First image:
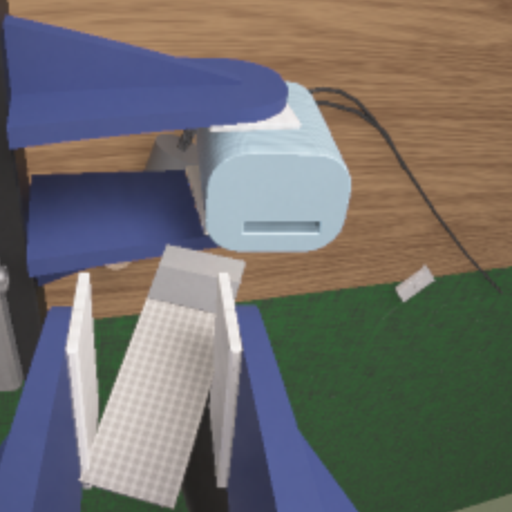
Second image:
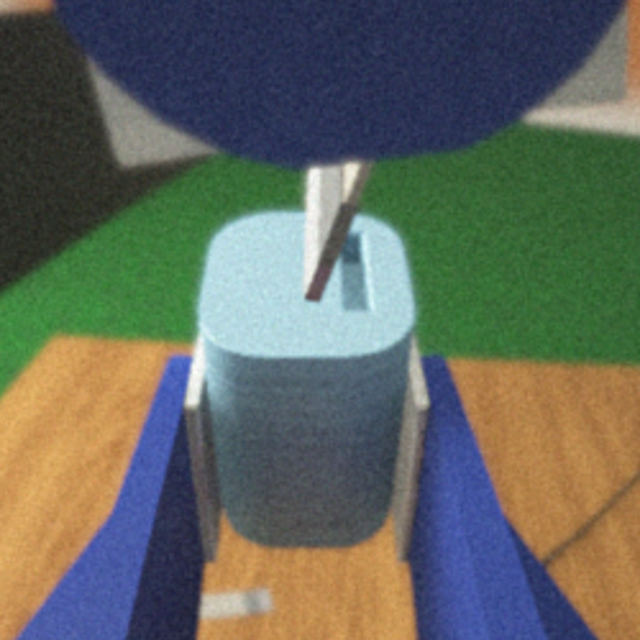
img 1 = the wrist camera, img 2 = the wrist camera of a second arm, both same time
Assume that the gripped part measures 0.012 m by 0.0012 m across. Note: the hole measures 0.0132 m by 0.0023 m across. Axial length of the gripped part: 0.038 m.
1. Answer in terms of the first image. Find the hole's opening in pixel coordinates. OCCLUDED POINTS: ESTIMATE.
(282,228)

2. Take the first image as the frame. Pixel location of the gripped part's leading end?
(205,255)

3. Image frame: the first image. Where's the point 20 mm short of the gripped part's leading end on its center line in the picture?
(168,369)

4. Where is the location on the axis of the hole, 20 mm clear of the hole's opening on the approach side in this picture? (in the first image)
(302,309)

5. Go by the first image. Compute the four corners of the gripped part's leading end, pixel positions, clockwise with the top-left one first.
(166,244), (245,261), (244,266), (167,249)

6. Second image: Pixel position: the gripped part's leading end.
(313,235)

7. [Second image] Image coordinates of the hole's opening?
(354,267)

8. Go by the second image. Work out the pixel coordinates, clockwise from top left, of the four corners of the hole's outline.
(340,232), (362,232), (371,308), (345,308)

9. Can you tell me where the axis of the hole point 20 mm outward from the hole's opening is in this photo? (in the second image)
(362,73)

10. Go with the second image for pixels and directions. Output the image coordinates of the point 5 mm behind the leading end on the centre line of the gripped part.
(330,188)

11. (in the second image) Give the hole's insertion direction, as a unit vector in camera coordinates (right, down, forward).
[0.00, 0.79, 0.61]

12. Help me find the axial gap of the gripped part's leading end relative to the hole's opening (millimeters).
12.6

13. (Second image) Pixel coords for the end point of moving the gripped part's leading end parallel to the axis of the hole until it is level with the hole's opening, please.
(313,363)

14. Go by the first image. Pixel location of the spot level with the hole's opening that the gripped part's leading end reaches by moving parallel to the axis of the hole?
(200,207)

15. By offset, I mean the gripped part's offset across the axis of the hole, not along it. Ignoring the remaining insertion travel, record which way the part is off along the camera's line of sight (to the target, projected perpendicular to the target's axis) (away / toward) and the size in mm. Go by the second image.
Toward, 14.3 mm

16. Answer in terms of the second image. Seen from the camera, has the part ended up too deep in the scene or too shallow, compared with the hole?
Too shallow

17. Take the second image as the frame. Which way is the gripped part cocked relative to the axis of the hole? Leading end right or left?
Left

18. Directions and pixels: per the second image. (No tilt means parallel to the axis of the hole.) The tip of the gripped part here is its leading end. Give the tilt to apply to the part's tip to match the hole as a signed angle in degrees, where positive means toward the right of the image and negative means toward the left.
+14°

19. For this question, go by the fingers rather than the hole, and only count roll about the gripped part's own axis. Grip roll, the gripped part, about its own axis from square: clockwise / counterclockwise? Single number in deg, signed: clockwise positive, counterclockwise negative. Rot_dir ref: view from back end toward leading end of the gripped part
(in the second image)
-2

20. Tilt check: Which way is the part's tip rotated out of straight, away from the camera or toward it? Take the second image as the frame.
The tip is rotated 17° away from the camera.

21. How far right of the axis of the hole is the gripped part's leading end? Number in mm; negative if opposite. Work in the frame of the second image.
-3.5

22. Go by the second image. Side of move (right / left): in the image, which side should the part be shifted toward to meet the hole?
Right

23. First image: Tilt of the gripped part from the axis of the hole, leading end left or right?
Right
